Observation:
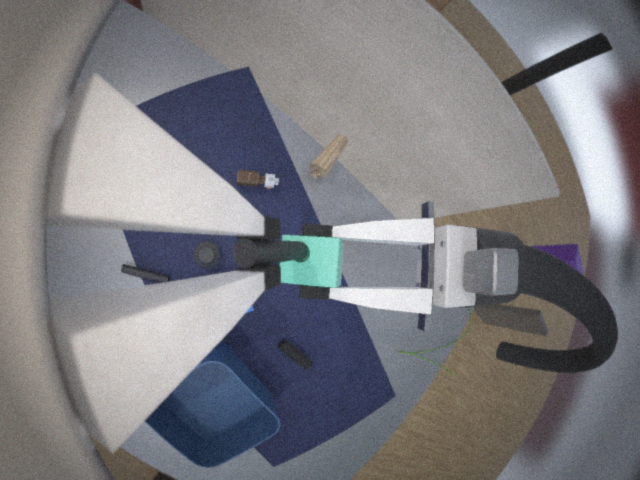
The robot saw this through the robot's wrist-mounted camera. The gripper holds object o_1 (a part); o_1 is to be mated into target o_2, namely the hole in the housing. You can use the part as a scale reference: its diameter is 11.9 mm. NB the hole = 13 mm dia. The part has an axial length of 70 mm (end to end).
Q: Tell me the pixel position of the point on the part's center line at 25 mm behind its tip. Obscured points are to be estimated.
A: (285, 251)
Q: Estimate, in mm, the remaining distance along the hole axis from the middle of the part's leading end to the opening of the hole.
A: Can't tell exactly when looking along the axis: about 0 to 10 mm. A side view would settle it.
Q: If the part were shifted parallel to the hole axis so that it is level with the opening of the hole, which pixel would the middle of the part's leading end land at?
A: (299, 250)
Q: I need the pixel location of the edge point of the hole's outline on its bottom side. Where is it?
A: (300, 262)
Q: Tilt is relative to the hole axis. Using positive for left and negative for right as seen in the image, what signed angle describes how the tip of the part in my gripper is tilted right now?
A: -4°
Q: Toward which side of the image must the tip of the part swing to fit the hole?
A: Left
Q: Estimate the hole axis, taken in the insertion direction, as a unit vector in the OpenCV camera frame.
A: [0.17, 0.12, 0.98]
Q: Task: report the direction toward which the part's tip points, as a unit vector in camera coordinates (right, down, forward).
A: [0.24, 0.02, 0.97]
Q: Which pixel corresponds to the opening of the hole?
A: (300, 252)
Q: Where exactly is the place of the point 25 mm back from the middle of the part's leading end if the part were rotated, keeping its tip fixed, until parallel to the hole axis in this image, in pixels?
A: (288, 246)
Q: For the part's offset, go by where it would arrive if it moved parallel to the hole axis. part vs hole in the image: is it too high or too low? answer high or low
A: high
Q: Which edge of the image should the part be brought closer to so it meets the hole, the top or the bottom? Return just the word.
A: bottom
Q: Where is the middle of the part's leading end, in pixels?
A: (299, 250)
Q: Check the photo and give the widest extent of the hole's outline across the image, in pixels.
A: 20
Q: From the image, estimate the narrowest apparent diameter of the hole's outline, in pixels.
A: 19
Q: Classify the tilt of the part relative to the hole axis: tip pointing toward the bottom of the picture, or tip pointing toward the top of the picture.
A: up
